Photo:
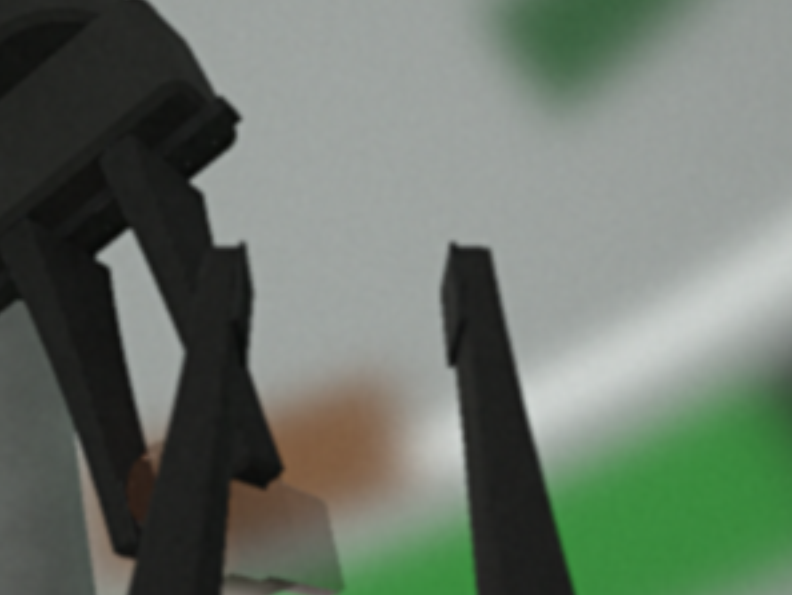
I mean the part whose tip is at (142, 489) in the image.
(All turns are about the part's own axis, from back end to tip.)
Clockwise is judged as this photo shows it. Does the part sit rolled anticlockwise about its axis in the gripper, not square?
No
